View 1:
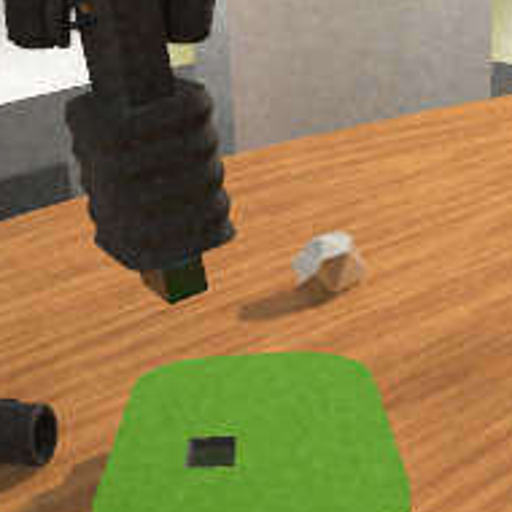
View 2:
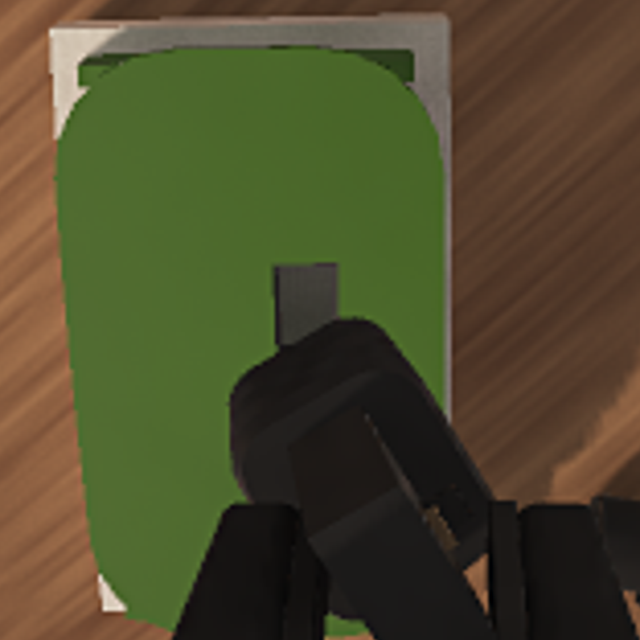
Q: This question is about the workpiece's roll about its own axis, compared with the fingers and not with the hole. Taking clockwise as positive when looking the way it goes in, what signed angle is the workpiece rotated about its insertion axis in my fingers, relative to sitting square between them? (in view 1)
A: -30°
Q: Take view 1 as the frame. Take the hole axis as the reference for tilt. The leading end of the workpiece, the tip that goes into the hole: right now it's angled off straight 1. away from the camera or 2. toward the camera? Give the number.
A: 1
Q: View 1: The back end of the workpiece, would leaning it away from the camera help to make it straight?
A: Yes
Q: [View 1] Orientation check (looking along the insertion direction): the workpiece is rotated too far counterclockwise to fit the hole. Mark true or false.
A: True
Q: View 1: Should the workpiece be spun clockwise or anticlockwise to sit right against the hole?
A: clockwise
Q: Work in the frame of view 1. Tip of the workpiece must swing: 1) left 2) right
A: 1
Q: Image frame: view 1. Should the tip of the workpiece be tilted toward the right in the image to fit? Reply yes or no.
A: no
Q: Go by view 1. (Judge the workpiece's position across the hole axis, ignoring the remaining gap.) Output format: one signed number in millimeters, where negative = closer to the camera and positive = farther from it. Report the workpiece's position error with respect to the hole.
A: 1.8
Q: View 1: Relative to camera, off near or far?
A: Far
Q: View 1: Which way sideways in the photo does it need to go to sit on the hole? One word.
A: right
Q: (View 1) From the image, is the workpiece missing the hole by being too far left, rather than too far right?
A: Yes
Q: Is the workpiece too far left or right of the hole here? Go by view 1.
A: left
